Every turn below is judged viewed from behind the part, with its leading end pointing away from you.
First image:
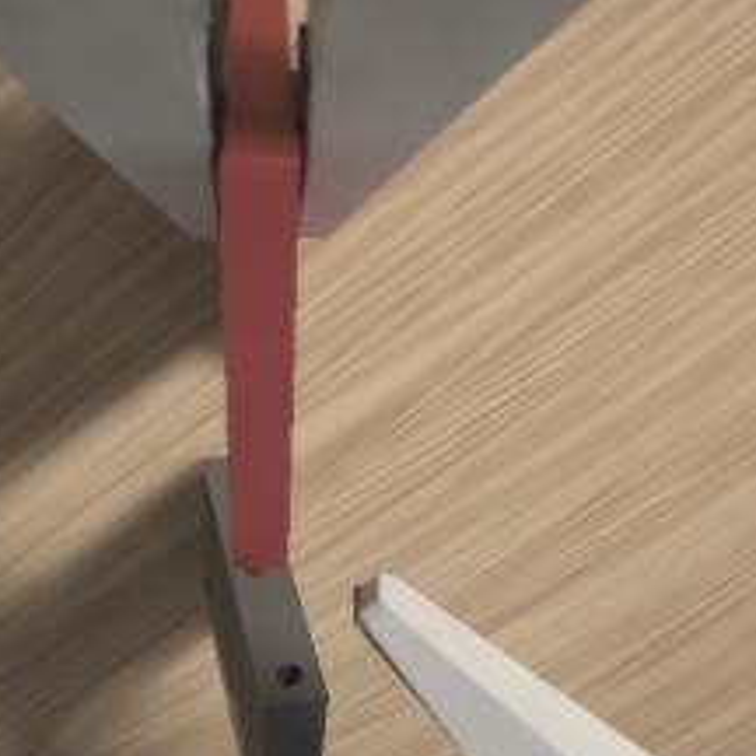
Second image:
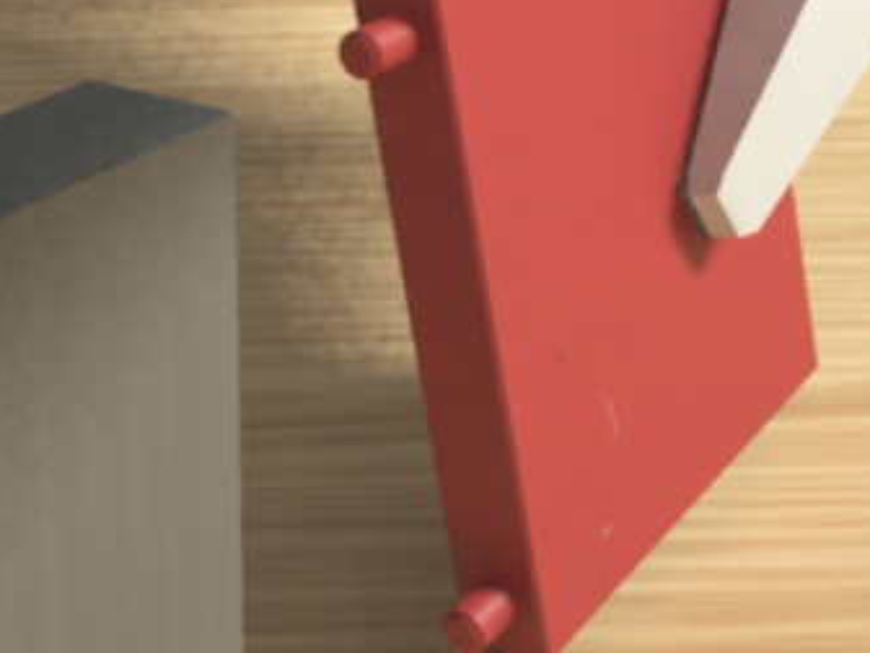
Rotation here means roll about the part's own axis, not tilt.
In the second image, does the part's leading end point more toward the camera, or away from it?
Toward
